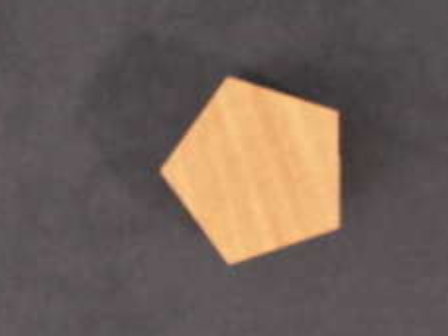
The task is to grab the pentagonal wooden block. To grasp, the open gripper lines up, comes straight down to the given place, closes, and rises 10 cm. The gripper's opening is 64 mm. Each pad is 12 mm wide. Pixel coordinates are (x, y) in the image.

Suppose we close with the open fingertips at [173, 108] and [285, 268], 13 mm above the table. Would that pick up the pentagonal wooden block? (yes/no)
yes
